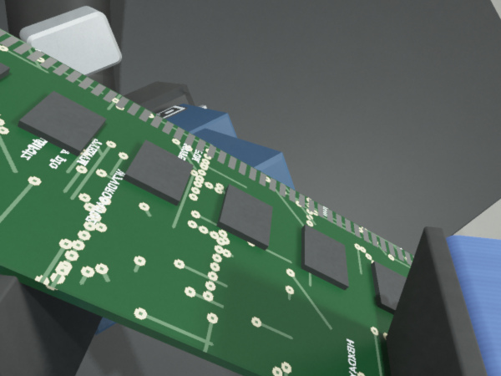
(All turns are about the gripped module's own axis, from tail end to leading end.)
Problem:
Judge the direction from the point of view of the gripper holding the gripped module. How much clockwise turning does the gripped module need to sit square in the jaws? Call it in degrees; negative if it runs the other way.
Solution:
-27.4

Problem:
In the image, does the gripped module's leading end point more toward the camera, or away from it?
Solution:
away

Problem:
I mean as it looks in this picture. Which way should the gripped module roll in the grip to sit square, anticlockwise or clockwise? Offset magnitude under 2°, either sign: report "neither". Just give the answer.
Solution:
anticlockwise

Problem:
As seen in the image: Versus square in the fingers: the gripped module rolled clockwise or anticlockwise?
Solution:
clockwise

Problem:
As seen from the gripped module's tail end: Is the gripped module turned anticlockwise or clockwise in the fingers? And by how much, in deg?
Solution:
clockwise, 27.4°
